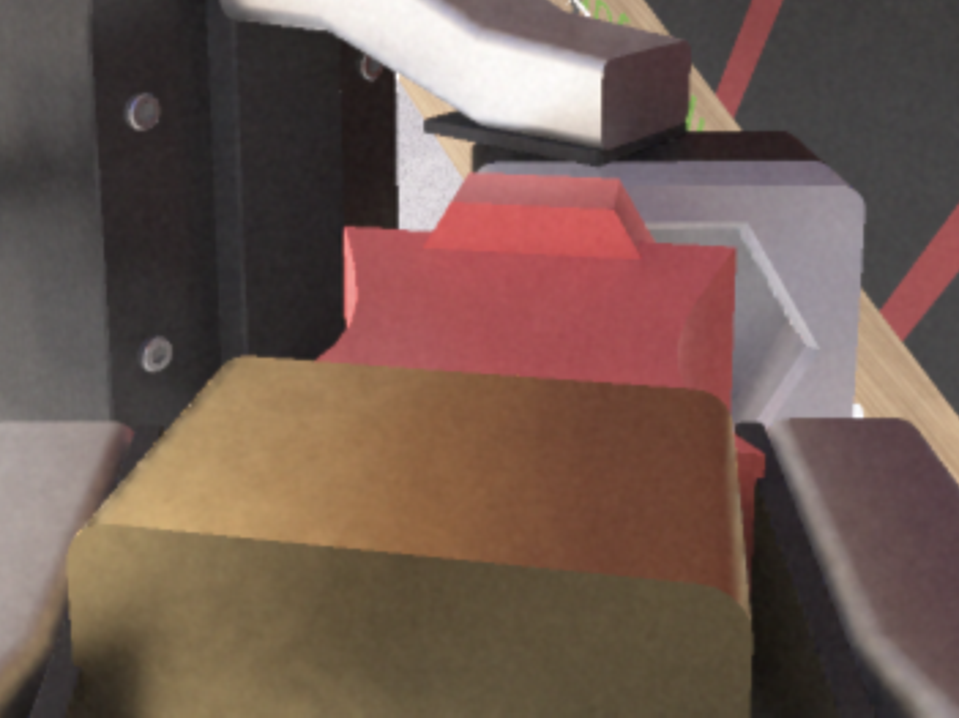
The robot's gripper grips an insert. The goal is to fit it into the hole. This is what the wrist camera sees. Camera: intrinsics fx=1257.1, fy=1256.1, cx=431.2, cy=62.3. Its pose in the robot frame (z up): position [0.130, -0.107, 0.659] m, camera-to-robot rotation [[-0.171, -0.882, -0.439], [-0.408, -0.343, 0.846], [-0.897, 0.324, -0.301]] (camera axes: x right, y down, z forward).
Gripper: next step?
Tilt the insert's rear end 10 degrees to the right and 3 degrees further from the camera, pivoting on its leading end. Move the insert 10 mm to the right and 12 mm further from the camera. Then guide it straight in.

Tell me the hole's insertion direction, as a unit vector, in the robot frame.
[-0.27, 0.89, -0.37]

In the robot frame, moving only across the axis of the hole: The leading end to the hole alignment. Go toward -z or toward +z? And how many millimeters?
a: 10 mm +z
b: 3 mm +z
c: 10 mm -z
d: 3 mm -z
c

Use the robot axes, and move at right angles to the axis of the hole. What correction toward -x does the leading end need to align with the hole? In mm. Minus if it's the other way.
11

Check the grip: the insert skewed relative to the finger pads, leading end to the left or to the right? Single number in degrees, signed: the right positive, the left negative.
10

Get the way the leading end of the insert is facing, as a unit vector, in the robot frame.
[-0.30, 0.80, -0.52]

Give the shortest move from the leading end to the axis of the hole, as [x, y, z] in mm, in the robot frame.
[-10.5, -7.2, -9.5]

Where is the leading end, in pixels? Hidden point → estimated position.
(543, 294)

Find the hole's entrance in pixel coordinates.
(665, 350)

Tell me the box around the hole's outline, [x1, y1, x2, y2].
[531, 231, 800, 464]

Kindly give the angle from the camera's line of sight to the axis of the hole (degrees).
25 degrees

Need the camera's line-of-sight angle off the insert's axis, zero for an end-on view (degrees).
21 degrees

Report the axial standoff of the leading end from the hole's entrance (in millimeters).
7 mm

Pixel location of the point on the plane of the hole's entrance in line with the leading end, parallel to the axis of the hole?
(538, 268)

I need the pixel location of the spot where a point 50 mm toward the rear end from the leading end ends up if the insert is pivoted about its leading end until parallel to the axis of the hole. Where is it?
(607, 609)

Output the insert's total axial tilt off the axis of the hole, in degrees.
10 degrees
